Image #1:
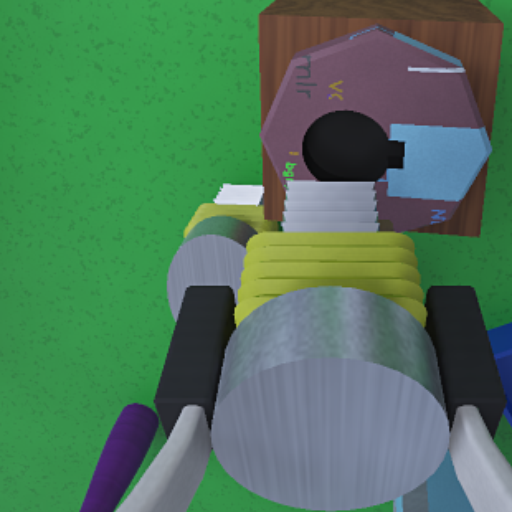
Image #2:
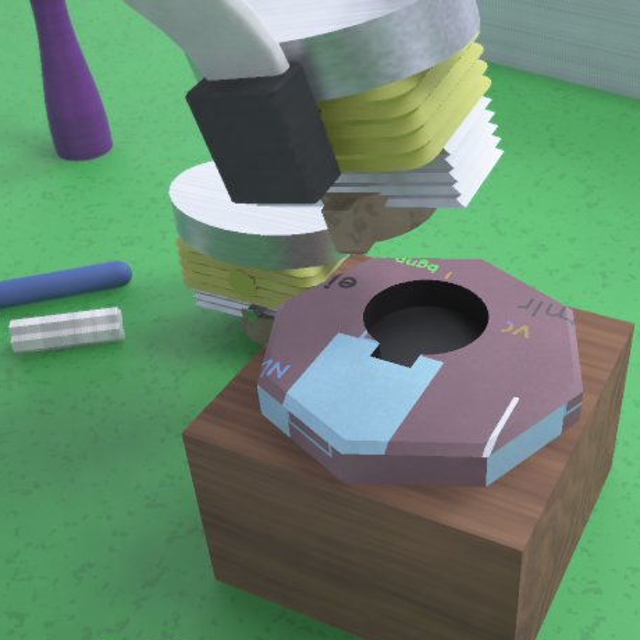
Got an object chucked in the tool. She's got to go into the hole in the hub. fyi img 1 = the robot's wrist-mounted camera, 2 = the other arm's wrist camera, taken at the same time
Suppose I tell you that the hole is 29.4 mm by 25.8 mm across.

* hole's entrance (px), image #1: (346, 151)
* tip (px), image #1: (330, 227)
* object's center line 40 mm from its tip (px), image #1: (330, 424)
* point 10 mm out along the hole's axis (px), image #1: (343, 170)
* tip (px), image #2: (386, 210)
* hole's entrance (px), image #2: (425, 315)
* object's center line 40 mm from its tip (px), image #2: (319, 11)
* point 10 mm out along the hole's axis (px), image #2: (425, 274)
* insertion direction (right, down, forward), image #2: [0.02, 0.77, 0.64]
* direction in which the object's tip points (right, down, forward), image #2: [0.27, 0.74, 0.61]
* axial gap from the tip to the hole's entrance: 21.1 mm
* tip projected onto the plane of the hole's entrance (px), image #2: (390, 299)
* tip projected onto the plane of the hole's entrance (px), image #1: (338, 179)
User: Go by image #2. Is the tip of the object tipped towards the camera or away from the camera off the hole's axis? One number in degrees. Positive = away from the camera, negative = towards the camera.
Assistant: -0.6
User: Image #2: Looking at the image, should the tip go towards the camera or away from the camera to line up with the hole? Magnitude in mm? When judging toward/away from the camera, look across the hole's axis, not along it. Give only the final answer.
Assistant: towards, 6.0 mm
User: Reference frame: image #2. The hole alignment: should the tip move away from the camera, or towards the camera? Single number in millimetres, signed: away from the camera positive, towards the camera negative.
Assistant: -6.0
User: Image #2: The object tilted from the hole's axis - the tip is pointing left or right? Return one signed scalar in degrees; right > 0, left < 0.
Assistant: 14.6
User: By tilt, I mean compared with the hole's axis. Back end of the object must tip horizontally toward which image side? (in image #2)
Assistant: Right
